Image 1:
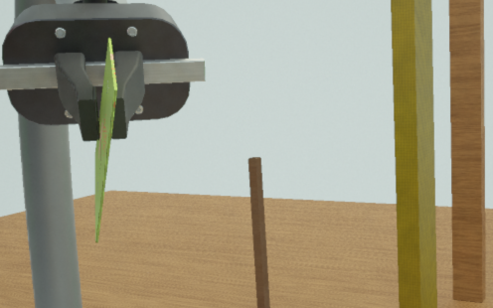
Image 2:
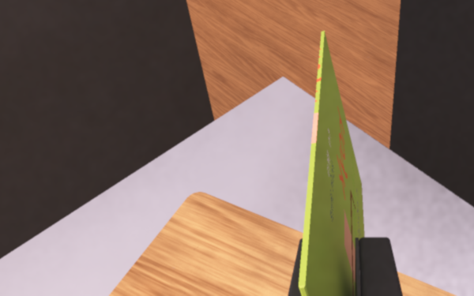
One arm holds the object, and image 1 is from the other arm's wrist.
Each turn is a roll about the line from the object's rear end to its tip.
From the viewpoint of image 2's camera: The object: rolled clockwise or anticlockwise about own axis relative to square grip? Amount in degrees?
11° anticlockwise
